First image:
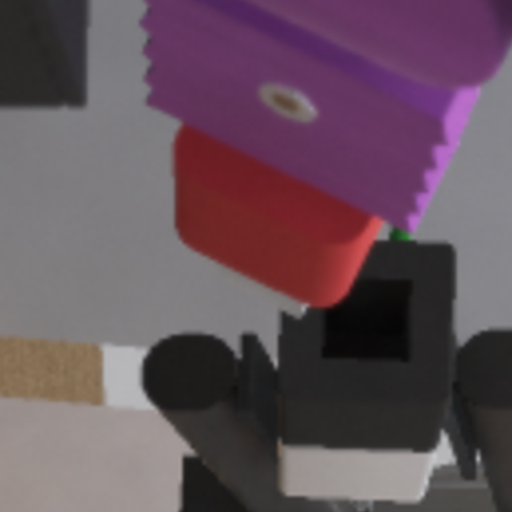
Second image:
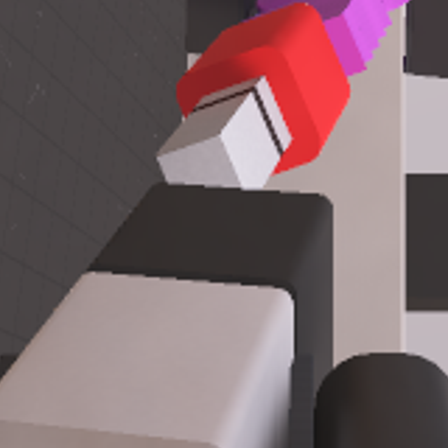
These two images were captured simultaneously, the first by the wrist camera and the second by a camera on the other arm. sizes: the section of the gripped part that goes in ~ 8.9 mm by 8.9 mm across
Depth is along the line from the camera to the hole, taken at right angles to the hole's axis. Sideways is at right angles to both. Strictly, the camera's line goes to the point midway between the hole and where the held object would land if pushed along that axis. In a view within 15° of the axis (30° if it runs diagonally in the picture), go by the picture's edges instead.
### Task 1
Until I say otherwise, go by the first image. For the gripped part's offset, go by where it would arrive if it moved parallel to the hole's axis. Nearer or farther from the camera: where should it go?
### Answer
farther

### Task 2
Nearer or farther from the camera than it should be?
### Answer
nearer

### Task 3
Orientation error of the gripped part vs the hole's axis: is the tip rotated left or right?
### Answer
left

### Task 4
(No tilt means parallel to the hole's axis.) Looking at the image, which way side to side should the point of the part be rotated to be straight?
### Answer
Right

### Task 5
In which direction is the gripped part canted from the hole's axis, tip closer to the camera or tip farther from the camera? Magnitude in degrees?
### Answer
4.3° farther

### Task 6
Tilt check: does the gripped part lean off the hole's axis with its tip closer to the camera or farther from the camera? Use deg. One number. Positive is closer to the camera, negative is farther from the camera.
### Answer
-4.3

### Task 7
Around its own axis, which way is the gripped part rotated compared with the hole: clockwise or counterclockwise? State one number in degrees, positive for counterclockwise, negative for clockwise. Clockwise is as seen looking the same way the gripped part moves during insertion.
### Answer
-23.5

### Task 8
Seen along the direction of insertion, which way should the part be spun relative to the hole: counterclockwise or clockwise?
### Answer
It should be spun counterclockwise.

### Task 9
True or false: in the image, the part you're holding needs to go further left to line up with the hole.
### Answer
False

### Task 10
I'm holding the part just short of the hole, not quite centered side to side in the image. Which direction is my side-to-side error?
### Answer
Leftward.

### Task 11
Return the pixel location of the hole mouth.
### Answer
[367, 318]

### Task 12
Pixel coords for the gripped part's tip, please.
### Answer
[278, 260]

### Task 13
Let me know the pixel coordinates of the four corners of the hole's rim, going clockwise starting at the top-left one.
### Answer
[325, 276], [412, 280], [409, 361], [322, 357]

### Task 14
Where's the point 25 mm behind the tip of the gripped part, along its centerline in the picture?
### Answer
[294, 169]

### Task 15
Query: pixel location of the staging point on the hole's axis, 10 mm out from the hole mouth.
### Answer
[371, 285]

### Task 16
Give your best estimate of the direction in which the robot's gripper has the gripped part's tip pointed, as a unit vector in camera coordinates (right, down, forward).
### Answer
[-0.07, 0.19, 0.98]

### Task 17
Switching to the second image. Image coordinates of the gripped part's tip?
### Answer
[202, 180]

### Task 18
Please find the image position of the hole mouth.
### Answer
[240, 281]

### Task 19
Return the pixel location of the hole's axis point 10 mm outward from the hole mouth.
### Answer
[262, 238]

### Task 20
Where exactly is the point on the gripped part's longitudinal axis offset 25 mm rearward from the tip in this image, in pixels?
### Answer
[263, 96]

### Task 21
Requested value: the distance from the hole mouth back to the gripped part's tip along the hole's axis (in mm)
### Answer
20

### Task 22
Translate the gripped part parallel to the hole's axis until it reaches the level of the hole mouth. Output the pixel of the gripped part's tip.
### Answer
[150, 256]

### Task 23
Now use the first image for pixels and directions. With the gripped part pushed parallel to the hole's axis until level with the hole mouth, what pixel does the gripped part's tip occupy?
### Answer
[280, 330]

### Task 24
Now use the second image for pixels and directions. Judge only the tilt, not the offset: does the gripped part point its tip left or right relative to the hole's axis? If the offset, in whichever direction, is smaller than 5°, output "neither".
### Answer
neither
